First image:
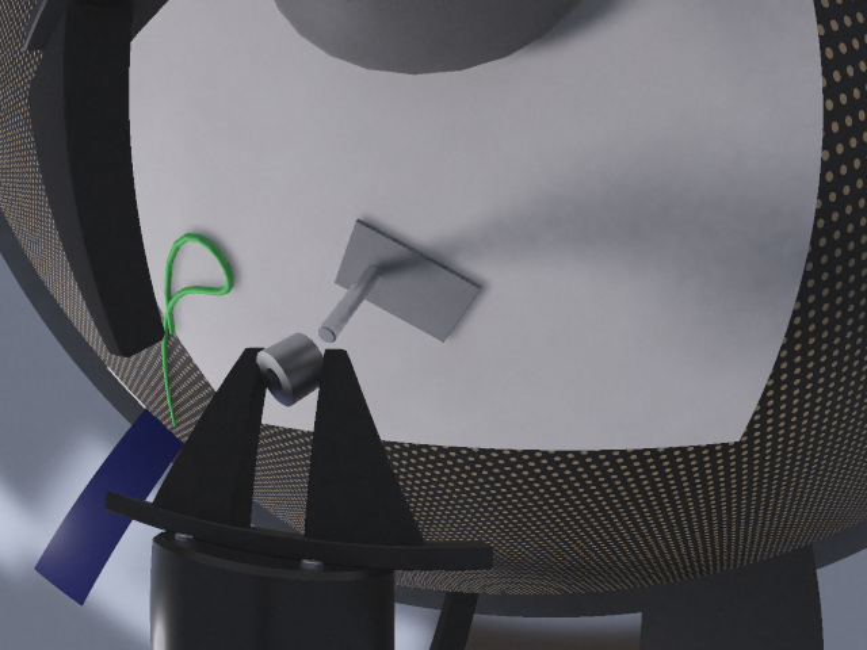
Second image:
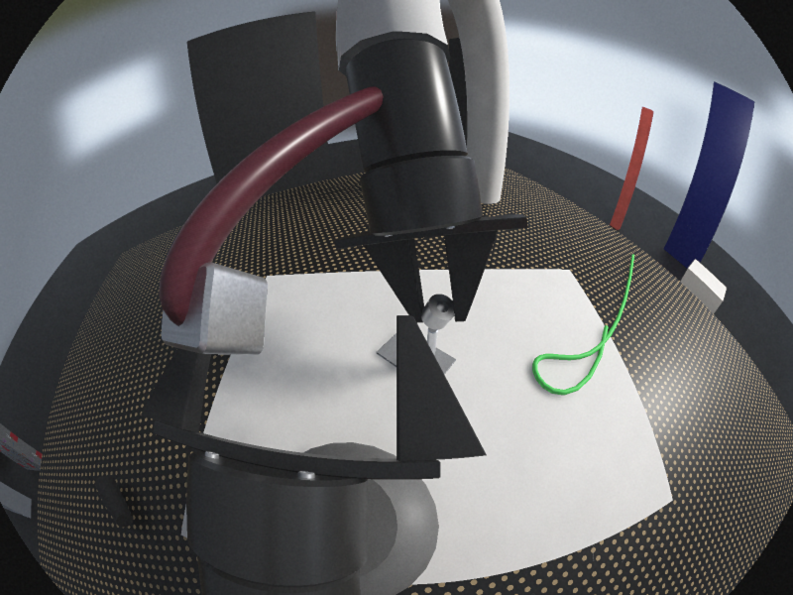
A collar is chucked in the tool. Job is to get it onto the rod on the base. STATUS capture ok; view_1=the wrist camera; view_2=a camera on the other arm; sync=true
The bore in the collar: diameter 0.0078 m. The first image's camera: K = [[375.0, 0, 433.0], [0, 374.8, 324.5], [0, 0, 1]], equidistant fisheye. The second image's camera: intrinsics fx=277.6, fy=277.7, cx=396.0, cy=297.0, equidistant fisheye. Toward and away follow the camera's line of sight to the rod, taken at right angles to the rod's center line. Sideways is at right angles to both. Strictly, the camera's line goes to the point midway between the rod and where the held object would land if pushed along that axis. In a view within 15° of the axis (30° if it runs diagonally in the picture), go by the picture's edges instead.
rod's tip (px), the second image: (433, 329)
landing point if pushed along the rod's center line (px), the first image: (325, 335)
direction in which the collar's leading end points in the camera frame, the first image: [0.56, -0.39, 0.73]
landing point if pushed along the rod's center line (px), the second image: (433, 329)
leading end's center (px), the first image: (308, 359)
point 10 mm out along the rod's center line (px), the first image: (311, 355)
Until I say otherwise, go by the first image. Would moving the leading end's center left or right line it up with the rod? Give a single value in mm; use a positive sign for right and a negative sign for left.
0.0
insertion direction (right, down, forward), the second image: [0.03, 0.73, 0.69]
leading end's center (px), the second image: (434, 317)
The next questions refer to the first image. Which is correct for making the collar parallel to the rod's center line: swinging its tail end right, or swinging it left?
right
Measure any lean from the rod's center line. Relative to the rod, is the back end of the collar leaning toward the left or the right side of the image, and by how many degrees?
Toward the left side, 21 degrees
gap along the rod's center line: 11.9 mm
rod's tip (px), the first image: (325, 335)
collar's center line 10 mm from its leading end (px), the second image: (440, 309)
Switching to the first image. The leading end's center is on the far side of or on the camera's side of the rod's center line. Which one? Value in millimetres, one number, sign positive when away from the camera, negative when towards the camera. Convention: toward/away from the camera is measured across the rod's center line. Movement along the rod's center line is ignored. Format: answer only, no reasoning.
0.0
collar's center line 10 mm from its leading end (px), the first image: (284, 373)
